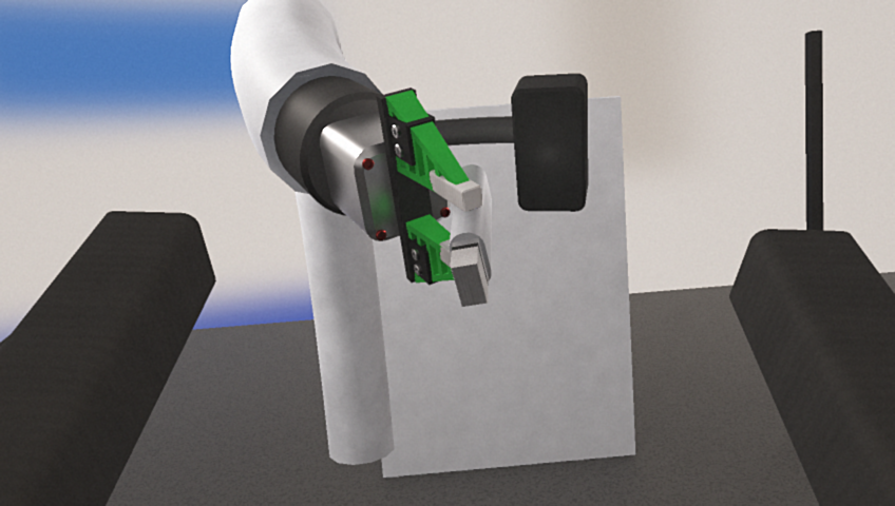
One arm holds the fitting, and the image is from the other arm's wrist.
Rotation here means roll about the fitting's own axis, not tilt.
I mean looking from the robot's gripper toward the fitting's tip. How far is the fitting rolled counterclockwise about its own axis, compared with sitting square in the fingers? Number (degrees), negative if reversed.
-7.1
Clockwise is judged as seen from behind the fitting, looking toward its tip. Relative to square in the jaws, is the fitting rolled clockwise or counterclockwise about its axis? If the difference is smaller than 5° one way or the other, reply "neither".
clockwise
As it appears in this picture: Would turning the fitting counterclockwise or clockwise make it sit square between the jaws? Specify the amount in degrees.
clockwise, 7.1°
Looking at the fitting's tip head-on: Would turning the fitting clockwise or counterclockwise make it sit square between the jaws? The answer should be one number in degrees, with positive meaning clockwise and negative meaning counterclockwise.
+7.1
